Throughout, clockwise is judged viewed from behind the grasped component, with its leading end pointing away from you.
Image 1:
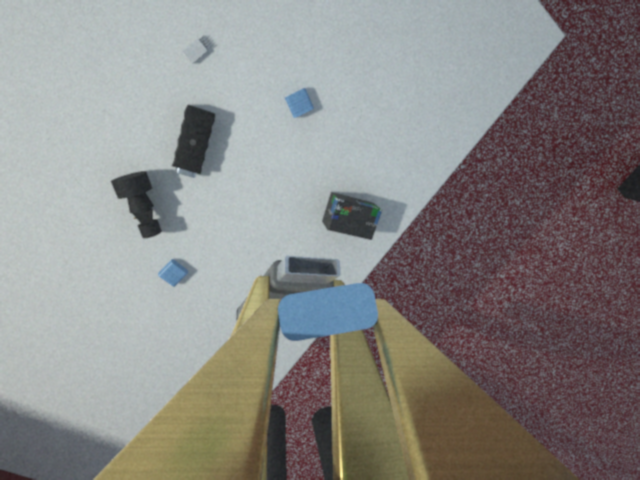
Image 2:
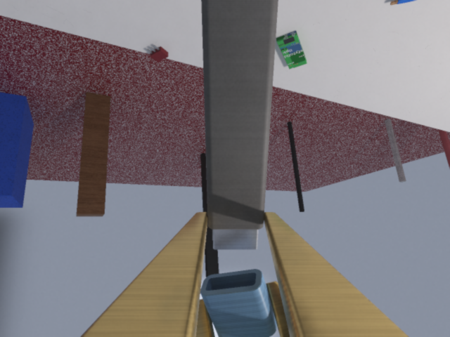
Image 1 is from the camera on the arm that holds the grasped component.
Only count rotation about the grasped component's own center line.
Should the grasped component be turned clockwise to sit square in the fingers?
Yes
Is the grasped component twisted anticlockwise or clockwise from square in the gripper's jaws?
Anticlockwise
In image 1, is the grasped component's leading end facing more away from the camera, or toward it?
Away
